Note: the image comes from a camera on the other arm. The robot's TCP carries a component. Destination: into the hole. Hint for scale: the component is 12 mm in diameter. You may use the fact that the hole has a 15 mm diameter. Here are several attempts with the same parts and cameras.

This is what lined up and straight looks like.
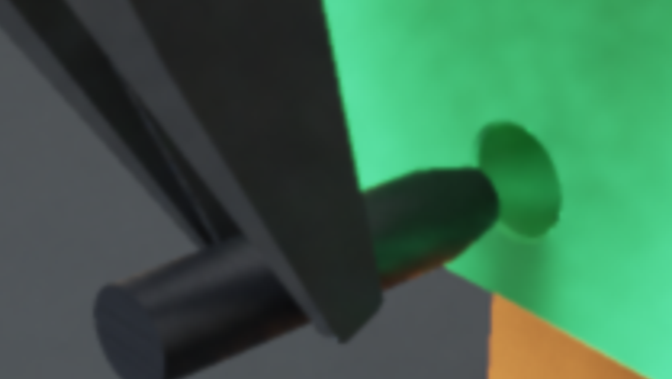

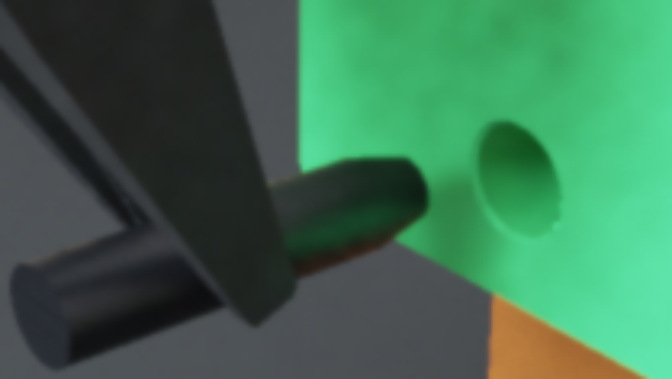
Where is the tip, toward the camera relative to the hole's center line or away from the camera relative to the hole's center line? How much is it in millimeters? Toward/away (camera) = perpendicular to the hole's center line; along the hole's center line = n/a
8.5 mm away
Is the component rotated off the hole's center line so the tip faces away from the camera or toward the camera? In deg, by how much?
3° toward
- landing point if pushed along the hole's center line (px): (462, 166)

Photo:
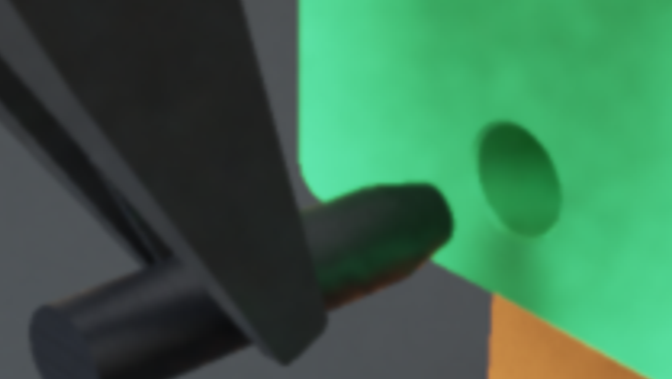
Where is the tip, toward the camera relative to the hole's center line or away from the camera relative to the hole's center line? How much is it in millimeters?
0.3 mm away
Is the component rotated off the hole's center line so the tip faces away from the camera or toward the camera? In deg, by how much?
0°
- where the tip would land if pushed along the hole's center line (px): (512, 181)

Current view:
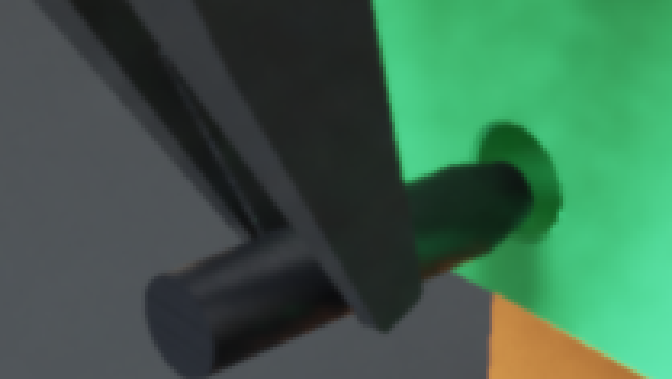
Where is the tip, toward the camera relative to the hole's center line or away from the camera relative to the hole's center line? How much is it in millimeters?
1.5 mm away
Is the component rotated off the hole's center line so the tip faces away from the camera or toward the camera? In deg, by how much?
0°
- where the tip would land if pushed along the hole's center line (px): (510, 192)

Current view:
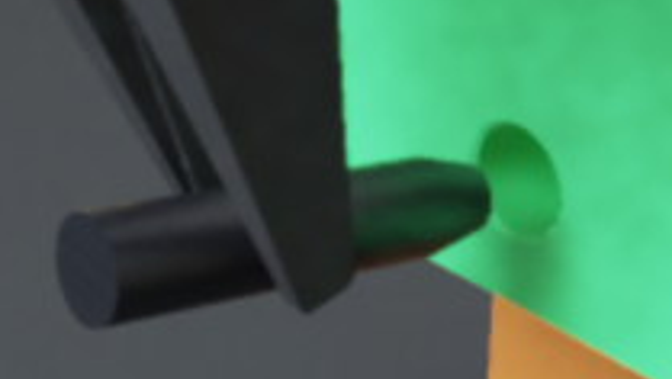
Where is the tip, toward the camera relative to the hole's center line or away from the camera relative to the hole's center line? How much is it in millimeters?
4.4 mm toward
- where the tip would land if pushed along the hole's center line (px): (535, 171)

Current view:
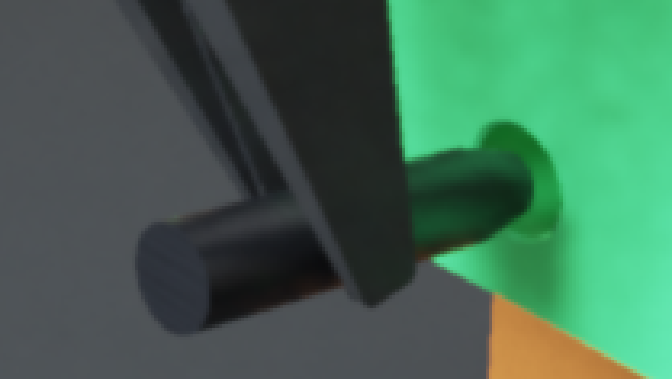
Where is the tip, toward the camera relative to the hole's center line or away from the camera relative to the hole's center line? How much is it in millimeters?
3.2 mm toward
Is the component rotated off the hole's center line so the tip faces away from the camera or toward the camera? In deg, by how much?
4° away
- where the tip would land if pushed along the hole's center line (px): (529, 175)

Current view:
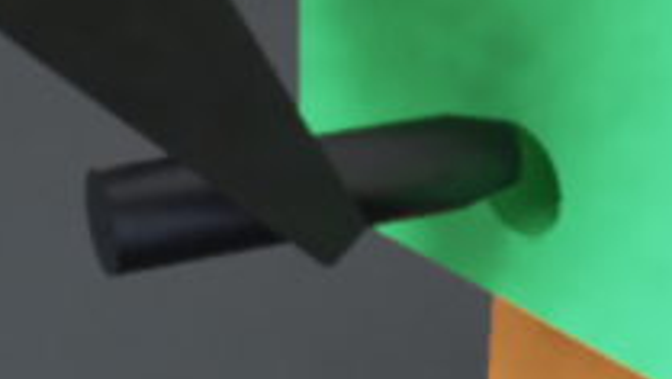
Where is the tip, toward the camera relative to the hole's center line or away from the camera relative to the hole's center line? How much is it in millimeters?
3.1 mm toward
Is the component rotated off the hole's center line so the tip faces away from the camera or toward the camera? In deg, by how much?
15° toward
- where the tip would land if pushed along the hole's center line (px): (518, 148)

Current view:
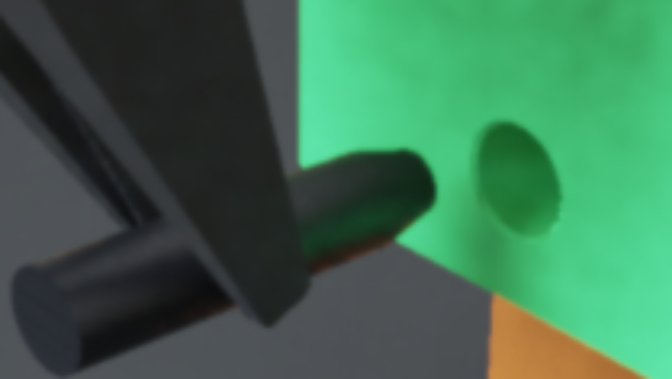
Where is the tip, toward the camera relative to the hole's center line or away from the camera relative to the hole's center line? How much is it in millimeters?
1.6 mm away
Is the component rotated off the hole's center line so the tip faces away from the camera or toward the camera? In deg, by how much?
0°
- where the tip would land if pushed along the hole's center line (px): (493, 150)
